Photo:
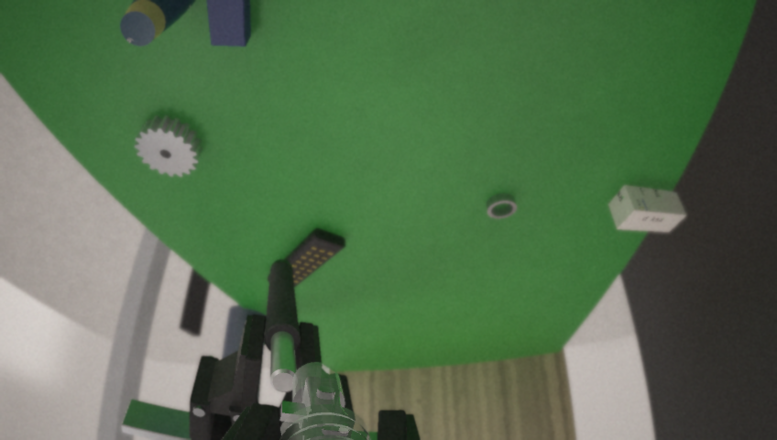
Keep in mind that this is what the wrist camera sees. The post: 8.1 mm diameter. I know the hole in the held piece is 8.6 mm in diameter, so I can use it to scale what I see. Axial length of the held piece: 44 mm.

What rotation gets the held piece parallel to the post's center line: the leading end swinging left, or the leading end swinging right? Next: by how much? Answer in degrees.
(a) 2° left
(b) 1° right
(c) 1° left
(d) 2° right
a

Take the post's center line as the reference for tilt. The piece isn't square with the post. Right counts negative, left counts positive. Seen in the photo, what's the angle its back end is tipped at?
2°

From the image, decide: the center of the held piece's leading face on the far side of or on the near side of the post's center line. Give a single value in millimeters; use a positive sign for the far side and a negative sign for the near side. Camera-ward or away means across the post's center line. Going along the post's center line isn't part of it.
+0.6

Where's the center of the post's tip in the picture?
[283, 382]

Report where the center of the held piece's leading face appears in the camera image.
[316, 382]

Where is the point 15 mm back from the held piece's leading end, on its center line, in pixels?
[319, 412]

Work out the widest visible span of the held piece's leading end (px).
47

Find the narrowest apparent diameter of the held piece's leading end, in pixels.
39

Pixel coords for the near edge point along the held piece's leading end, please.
[314, 361]

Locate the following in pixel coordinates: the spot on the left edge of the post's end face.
[272, 383]

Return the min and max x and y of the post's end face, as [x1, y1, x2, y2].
[272, 372, 295, 391]

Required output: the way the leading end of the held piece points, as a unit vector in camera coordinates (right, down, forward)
[-0.22, -0.14, 0.96]

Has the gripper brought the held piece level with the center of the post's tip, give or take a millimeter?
yes

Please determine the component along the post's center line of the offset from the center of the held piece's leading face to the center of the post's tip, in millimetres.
0.4

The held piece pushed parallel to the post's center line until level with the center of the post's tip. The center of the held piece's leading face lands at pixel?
[316, 381]
